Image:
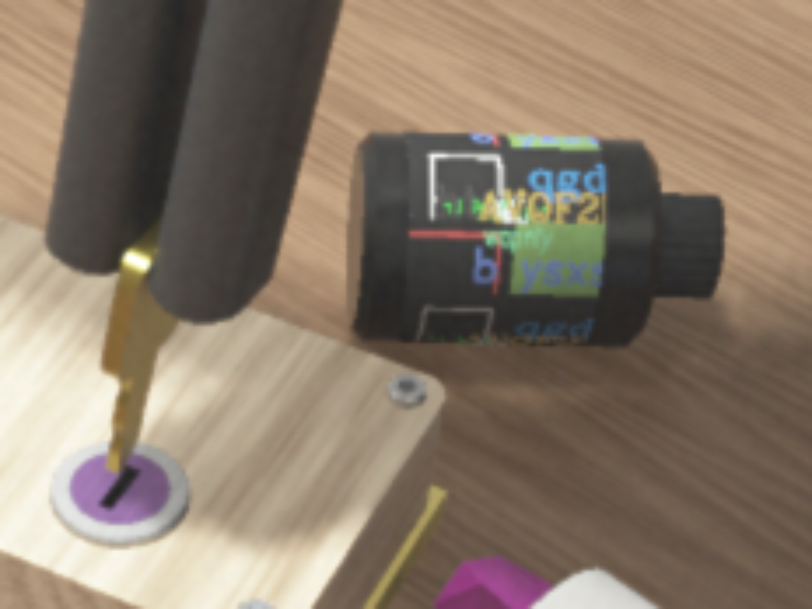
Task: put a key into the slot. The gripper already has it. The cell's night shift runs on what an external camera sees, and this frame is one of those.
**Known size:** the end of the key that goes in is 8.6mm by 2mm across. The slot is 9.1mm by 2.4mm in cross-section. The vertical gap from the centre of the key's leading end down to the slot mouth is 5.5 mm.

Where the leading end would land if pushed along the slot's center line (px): (115, 494)
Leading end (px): (115, 467)
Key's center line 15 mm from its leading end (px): (134, 382)
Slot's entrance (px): (119, 487)
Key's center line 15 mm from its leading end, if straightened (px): (116, 389)
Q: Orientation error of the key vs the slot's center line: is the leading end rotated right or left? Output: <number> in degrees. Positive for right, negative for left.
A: -9
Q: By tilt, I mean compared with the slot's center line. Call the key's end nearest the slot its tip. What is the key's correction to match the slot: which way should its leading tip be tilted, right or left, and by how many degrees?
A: Right, 9 degrees
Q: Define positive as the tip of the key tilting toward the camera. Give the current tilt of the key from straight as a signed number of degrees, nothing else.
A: 7
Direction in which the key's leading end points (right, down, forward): [-0.19, 0.68, 0.71]
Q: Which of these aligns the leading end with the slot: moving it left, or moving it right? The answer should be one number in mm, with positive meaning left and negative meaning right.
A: -0.6
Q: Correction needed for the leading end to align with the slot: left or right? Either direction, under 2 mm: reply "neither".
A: neither
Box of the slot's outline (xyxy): [97, 465, 142, 511]
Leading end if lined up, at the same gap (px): (120, 460)
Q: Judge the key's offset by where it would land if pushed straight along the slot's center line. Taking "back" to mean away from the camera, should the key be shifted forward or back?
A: back
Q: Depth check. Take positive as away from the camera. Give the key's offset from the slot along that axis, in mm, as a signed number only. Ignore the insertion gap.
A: -1.3
